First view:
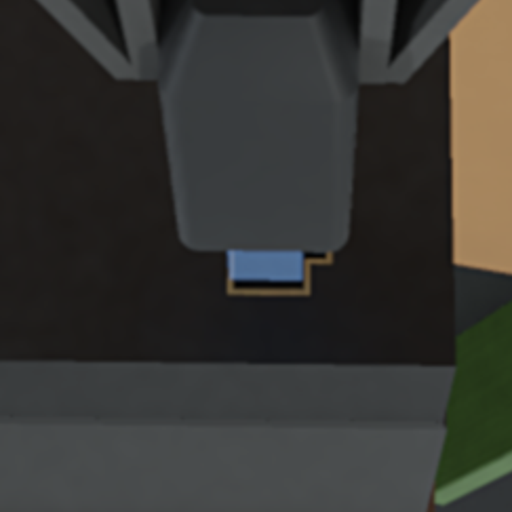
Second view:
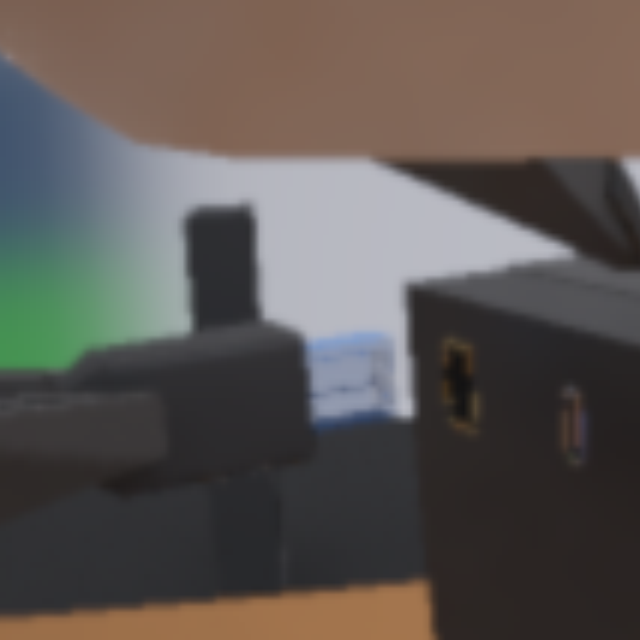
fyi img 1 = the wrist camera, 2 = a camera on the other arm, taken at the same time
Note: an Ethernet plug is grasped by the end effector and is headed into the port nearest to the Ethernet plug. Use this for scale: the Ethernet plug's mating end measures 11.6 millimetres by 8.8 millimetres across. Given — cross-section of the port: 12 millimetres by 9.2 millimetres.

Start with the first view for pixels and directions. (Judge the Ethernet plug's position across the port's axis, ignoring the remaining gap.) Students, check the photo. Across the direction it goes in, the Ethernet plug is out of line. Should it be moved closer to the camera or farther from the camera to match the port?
Farther
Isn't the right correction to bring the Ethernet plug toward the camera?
No
